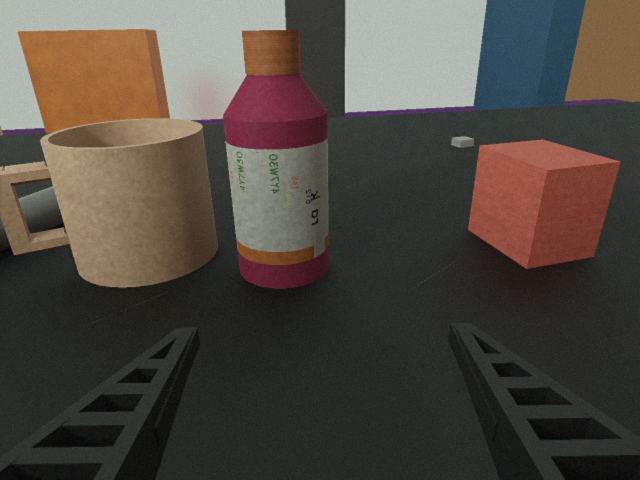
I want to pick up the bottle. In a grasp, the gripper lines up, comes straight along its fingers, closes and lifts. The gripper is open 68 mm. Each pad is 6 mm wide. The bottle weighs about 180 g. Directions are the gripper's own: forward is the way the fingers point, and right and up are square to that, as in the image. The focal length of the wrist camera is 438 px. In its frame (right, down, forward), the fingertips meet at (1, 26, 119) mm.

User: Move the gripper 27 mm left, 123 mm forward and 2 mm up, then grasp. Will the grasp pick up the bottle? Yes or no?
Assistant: No

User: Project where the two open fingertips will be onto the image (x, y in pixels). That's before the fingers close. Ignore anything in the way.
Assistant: (204, 187) and (334, 185)
